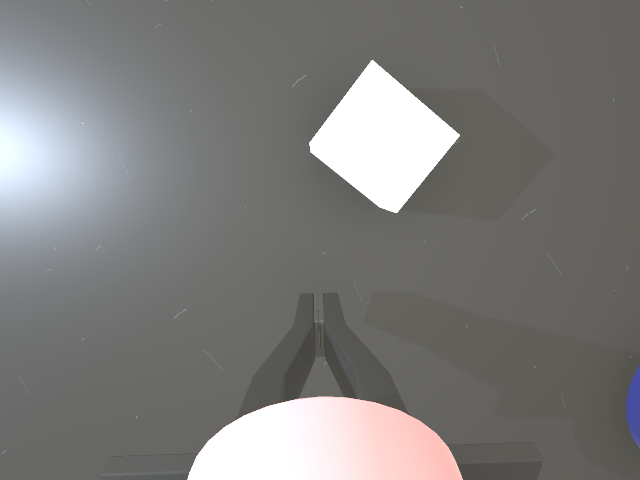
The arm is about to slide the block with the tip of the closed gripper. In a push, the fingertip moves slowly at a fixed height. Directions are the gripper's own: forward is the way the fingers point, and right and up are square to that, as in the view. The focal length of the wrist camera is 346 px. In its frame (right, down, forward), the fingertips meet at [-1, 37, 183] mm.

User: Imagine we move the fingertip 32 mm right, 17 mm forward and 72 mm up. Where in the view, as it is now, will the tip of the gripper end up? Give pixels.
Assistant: [379, 164]

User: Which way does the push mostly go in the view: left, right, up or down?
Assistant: up

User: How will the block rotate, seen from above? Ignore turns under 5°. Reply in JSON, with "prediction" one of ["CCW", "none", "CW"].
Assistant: {"prediction": "CCW"}

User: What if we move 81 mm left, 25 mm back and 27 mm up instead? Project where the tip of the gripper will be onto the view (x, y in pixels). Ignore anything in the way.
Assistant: [129, 294]

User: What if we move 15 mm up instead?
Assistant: [318, 284]

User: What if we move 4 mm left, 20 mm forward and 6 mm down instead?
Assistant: [311, 299]
